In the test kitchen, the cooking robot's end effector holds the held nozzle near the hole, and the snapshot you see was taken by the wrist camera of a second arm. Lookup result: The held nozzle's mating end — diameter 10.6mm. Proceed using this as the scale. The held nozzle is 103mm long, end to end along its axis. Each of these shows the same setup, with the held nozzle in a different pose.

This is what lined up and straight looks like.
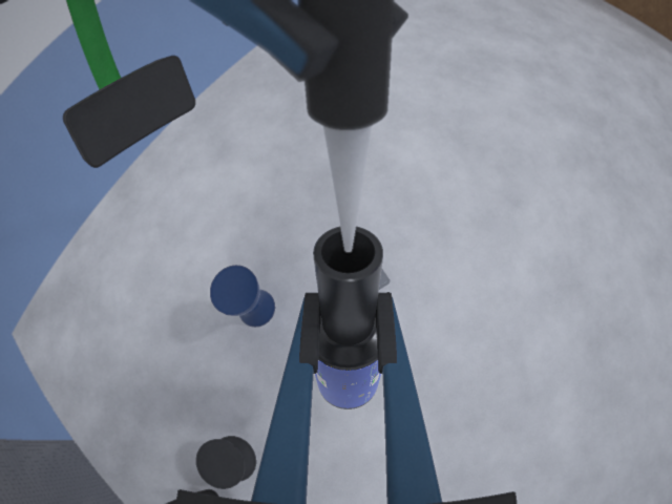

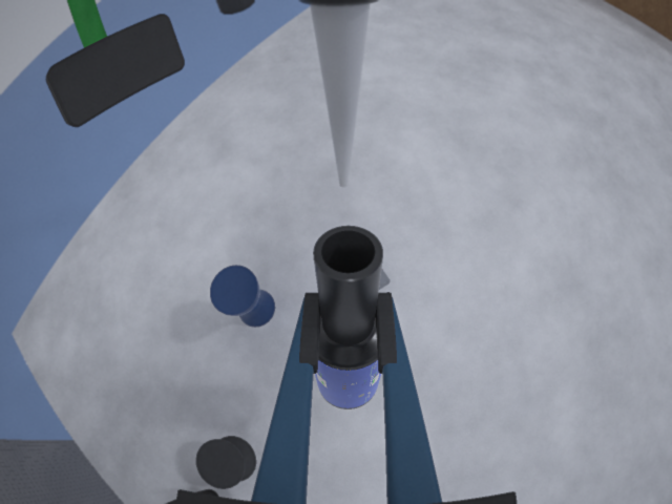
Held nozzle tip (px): (343, 184)

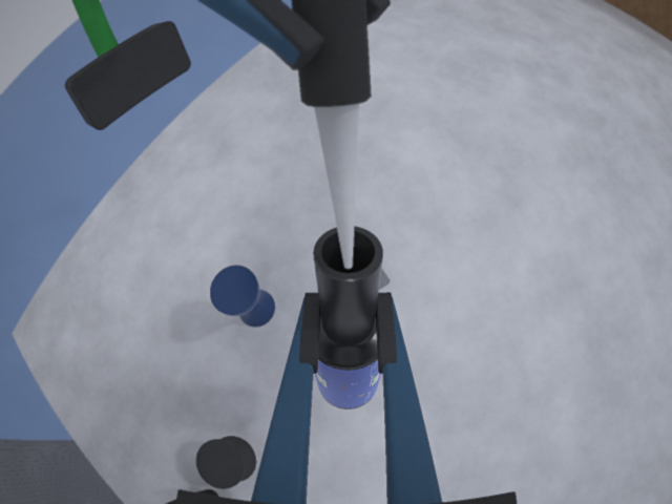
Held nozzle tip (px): (348, 266)
